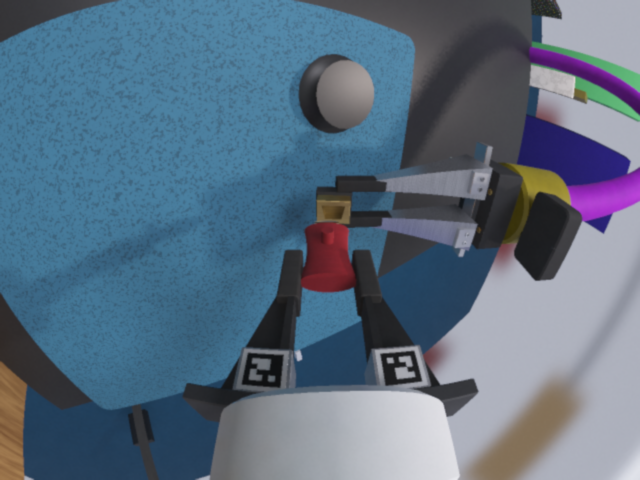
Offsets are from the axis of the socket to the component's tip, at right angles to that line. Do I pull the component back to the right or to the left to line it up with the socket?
right

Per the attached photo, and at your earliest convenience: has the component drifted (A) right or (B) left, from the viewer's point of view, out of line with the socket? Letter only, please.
B

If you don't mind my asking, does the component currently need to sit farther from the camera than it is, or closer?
closer

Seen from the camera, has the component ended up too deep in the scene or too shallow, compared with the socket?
Too deep

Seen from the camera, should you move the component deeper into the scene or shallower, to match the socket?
Shallower

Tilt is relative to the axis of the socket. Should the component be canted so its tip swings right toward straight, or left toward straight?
Right
